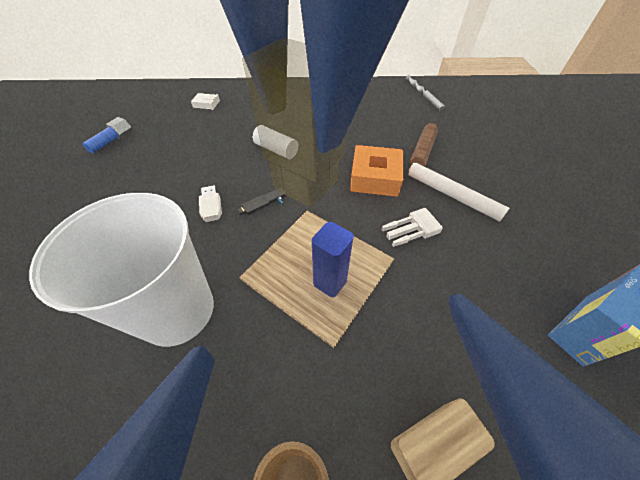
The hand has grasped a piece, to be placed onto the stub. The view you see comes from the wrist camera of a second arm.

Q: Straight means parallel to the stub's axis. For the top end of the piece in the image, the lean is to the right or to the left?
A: left
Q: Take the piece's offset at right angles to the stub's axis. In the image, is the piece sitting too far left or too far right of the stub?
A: Left
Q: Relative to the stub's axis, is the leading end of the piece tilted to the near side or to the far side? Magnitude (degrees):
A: near side, 1 degree
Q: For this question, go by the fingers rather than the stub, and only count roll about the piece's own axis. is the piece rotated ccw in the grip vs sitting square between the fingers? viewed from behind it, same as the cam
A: yes
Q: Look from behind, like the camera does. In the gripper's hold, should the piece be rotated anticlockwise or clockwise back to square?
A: It should be rotated clockwise by 15 degrees.
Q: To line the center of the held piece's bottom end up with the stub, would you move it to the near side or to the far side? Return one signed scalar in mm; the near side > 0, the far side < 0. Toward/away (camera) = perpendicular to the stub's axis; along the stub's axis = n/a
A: 17.5
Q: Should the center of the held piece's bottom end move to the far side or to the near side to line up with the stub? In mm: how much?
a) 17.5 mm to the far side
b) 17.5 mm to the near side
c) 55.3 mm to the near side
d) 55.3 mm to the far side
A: b
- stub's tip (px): (332, 238)
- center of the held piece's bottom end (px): (306, 184)
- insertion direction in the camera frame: [0.00, 0.61, 0.79]
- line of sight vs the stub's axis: 37 degrees
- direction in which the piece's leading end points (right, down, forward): [0.03, 0.62, 0.79]
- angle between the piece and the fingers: 2 degrees
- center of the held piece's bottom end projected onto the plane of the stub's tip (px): (308, 214)
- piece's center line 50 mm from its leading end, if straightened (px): (302, 91)
